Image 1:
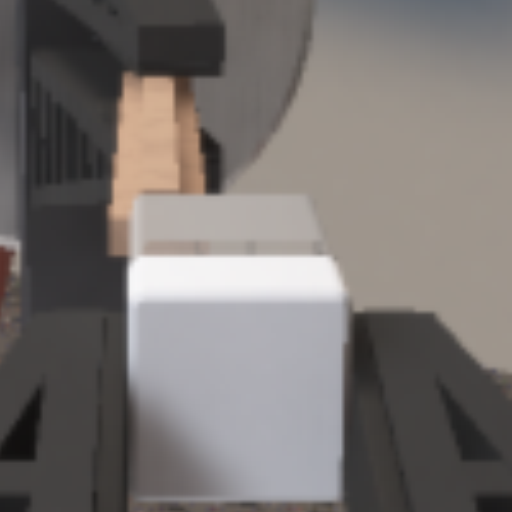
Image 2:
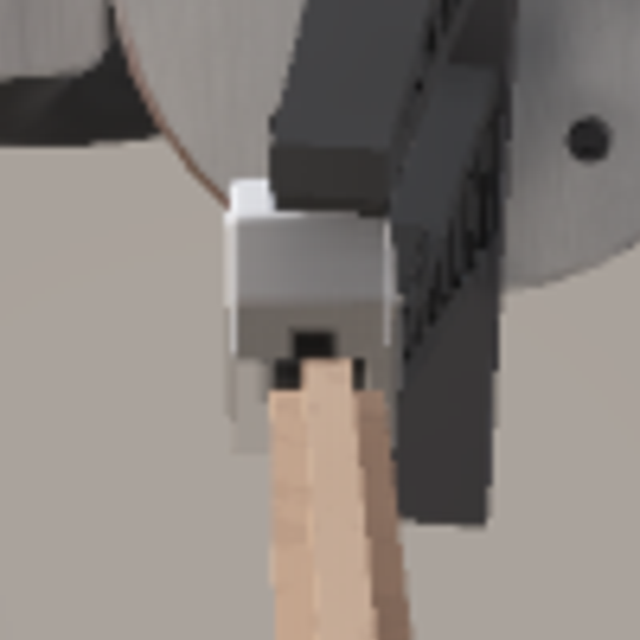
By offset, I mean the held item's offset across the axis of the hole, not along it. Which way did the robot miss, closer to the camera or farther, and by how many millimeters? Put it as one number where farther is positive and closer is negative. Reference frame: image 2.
-4 mm
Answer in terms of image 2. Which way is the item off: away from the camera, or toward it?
toward
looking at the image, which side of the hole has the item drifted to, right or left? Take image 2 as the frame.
right
